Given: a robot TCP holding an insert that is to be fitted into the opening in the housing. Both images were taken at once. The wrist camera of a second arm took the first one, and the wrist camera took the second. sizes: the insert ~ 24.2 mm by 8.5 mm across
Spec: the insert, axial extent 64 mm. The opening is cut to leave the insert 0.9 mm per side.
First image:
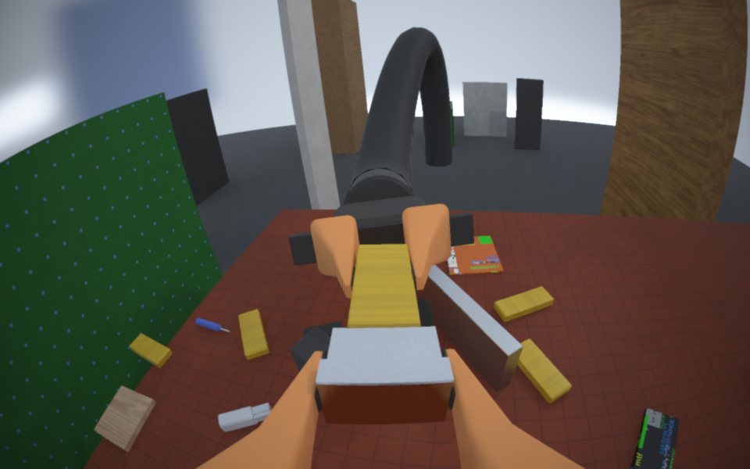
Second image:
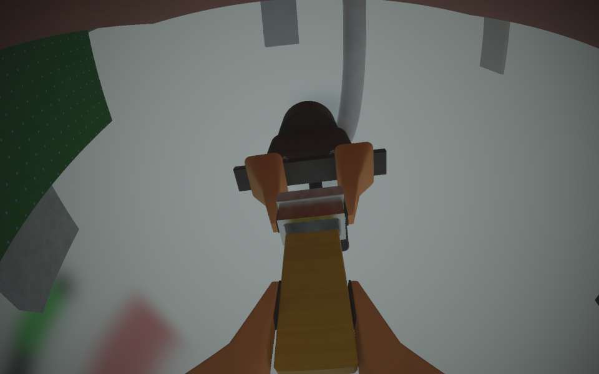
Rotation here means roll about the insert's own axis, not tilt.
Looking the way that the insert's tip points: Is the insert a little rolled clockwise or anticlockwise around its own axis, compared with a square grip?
Anticlockwise
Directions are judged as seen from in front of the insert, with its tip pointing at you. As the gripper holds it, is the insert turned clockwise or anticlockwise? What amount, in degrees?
Clockwise, 6°
